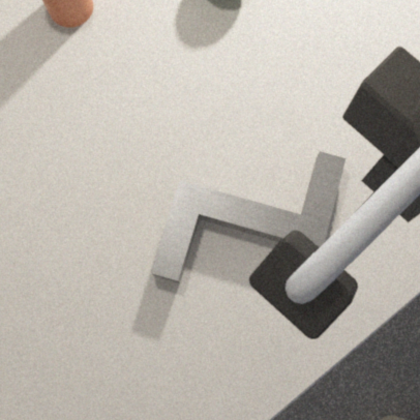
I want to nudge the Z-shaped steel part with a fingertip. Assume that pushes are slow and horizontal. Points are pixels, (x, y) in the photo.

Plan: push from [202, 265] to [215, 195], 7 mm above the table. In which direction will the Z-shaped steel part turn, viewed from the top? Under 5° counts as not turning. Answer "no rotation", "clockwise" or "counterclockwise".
clockwise
